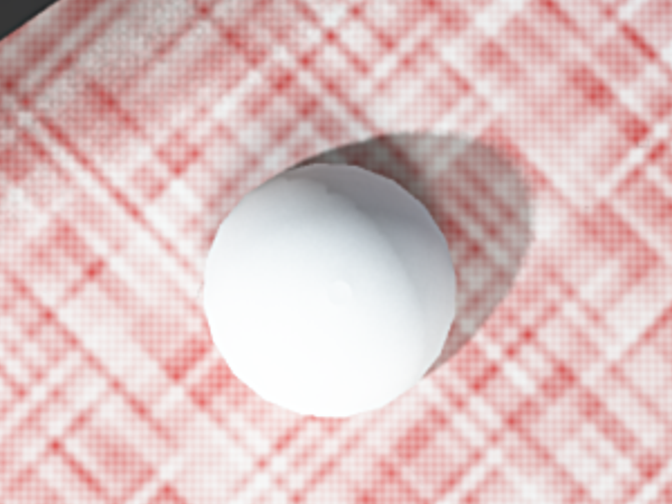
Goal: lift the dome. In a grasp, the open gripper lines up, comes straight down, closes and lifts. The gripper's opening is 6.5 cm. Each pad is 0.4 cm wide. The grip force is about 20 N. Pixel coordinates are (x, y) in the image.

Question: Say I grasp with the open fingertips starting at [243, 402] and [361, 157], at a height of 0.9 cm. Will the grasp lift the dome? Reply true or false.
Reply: true
